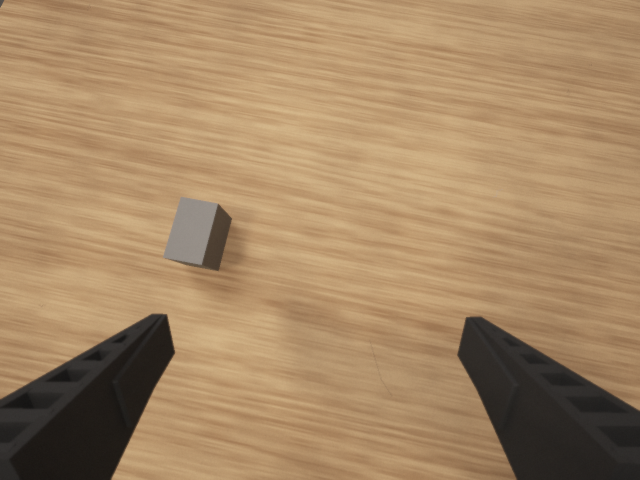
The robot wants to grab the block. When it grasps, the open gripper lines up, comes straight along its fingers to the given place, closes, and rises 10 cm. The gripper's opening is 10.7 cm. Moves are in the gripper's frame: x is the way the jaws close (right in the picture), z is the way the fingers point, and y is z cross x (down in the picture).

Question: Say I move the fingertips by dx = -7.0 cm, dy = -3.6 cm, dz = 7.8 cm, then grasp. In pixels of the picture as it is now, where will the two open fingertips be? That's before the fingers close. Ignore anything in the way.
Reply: [95, 187] and [289, 189]

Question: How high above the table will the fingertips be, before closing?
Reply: 3.1 cm

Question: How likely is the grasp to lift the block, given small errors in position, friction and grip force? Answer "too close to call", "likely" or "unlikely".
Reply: likely

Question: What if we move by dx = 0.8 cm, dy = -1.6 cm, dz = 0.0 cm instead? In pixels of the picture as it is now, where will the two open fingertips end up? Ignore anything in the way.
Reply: [187, 296] and [492, 299]

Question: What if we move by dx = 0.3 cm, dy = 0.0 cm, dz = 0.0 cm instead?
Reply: [179, 333] and [468, 336]

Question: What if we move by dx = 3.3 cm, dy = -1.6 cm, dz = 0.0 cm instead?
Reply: [257, 296] and [561, 299]

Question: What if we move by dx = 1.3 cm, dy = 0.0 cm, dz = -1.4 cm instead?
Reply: [192, 362] and [517, 364]
